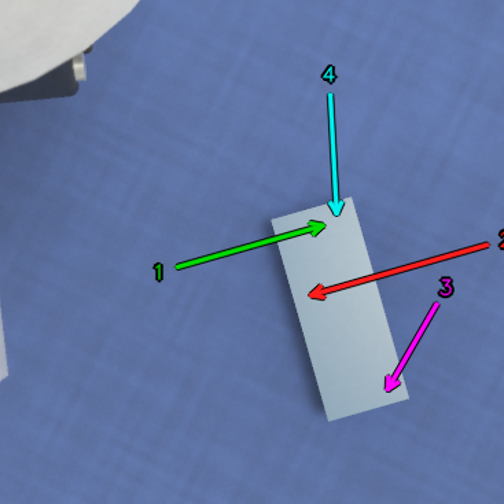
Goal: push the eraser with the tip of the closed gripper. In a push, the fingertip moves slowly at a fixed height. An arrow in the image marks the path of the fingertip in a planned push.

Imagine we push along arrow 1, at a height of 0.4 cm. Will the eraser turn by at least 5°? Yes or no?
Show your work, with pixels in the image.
The push goes from (177, 267) to (322, 225).
In the image, it goes mostly right.
The center of mass is at (338, 307).
The push's line passes above the center of mass.
Pushing right, above the center of mass, turns it clockwise.
Answer: Yes
